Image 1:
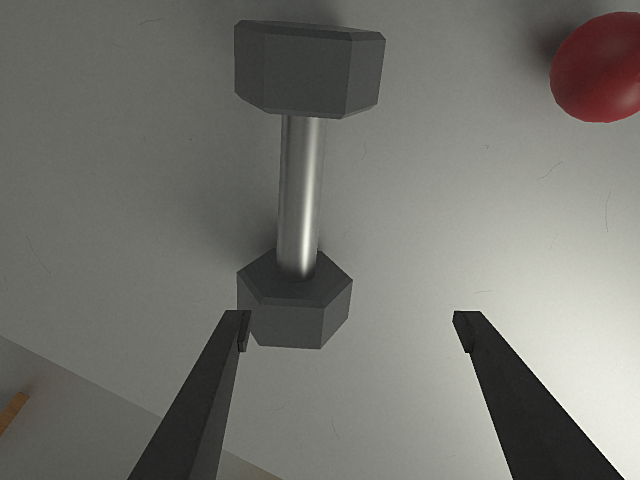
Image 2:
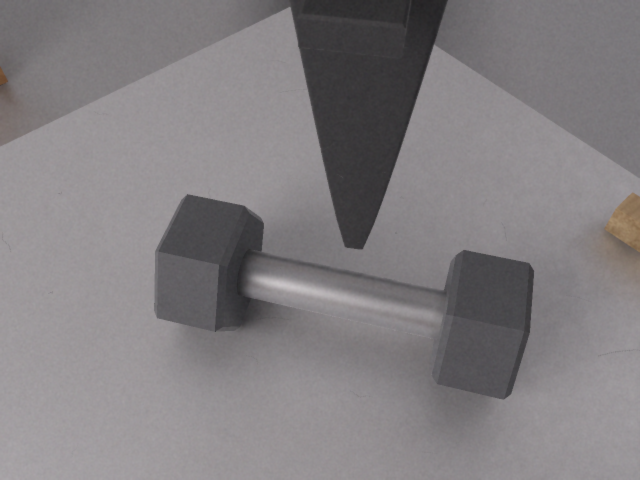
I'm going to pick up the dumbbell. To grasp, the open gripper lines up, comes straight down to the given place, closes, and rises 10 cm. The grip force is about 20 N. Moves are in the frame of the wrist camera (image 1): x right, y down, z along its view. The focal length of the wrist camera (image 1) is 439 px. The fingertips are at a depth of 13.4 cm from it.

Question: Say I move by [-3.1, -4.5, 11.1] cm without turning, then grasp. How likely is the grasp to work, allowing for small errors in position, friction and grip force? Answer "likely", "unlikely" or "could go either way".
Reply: could go either way

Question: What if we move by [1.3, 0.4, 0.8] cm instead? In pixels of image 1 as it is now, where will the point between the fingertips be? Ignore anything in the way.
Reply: [390, 324]

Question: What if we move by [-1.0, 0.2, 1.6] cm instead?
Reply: [319, 312]
